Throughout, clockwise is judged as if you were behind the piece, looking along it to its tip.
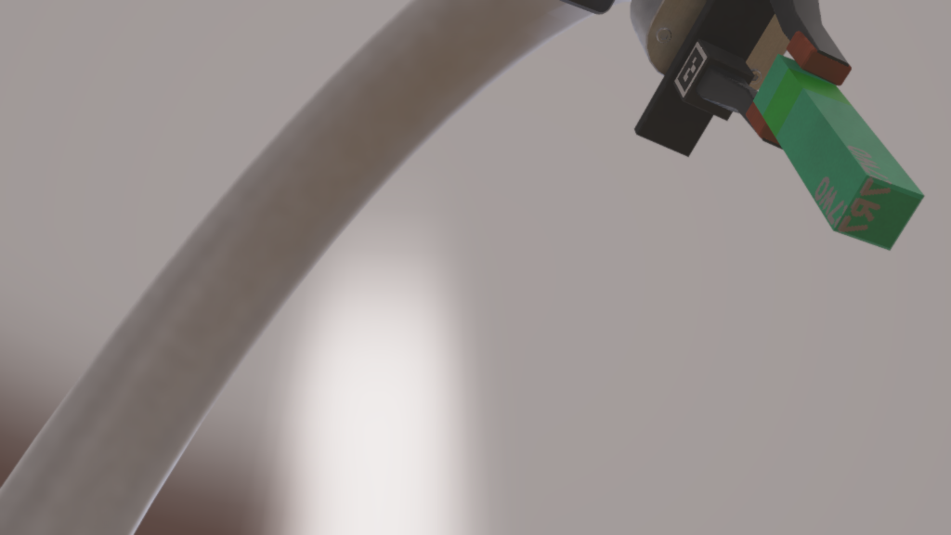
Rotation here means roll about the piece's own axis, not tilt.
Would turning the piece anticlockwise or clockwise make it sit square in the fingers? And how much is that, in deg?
anticlockwise, 4°
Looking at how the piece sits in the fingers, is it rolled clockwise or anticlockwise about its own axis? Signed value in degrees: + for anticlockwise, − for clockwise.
-4
